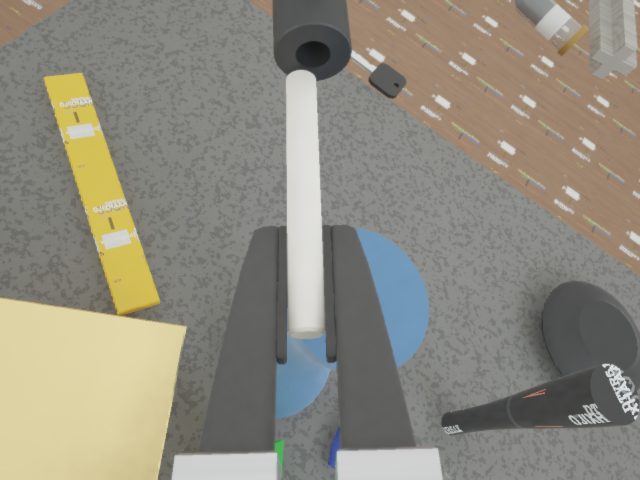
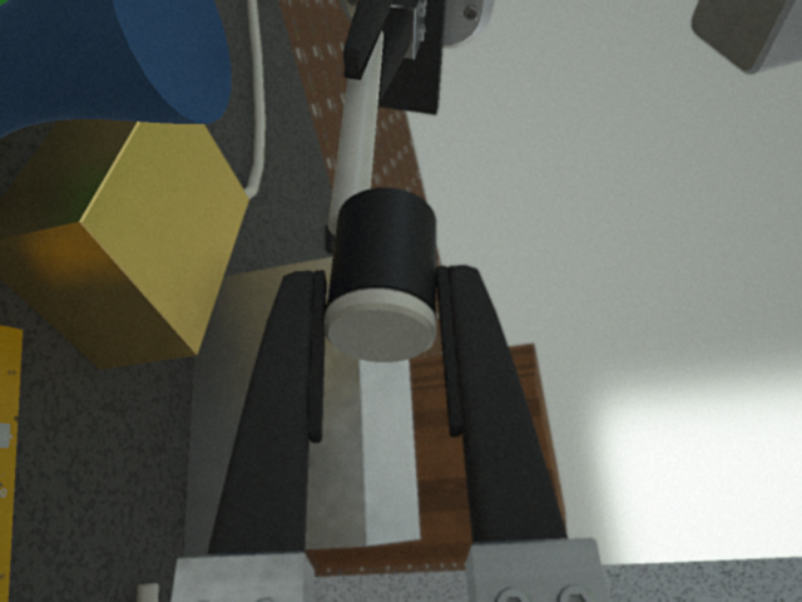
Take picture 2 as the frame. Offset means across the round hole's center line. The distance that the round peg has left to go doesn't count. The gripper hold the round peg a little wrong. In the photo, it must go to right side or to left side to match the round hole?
Right side
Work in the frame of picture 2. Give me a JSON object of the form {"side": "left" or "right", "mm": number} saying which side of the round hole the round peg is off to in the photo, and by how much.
{"side": "left", "mm": 7.8}
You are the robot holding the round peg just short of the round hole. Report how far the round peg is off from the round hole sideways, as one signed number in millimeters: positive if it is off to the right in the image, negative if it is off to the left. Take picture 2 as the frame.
-7.8 mm
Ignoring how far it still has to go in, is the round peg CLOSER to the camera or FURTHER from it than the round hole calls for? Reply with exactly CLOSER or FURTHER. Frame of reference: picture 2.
FURTHER
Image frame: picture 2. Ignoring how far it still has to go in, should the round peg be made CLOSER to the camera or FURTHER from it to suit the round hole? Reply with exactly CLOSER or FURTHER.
CLOSER
